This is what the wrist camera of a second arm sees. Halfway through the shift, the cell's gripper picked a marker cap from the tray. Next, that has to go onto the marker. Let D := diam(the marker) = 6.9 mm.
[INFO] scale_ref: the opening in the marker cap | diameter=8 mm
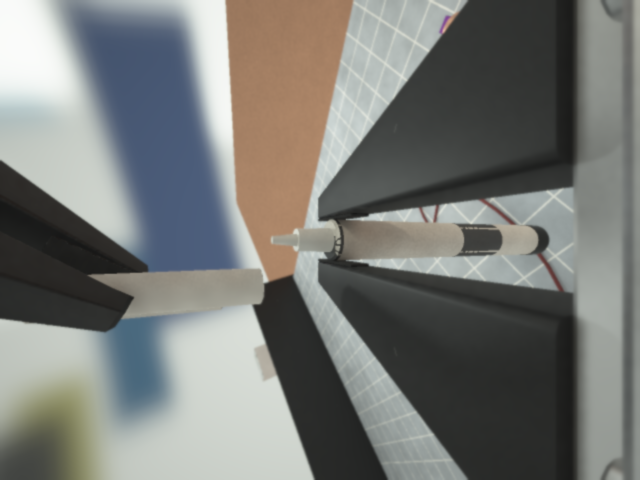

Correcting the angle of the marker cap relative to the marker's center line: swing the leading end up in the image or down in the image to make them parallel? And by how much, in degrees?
0°
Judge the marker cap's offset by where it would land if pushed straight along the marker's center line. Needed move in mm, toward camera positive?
9.5 mm
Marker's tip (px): [272, 240]
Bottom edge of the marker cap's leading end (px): [260, 303]
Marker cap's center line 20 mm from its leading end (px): [183, 290]
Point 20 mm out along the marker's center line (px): [188, 240]
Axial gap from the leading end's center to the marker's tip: 1.4 mm
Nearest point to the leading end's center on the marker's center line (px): [266, 240]
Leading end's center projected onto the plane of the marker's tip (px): [265, 285]
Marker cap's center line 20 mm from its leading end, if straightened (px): [183, 290]
